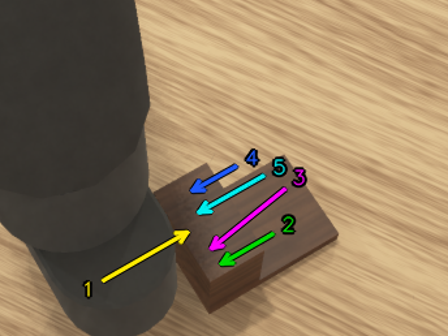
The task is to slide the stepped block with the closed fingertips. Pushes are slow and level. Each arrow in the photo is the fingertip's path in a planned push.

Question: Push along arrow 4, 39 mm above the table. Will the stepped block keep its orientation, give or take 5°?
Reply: No
